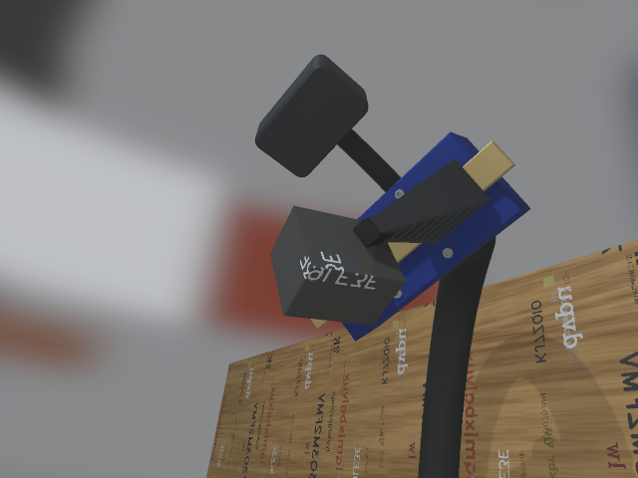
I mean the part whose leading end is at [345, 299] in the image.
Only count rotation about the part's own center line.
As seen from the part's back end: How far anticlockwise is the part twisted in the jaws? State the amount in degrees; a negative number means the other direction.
-16.3
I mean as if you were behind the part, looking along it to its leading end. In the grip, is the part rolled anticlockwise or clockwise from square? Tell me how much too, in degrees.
16.3° clockwise
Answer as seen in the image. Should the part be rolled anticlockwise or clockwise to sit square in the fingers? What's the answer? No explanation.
clockwise
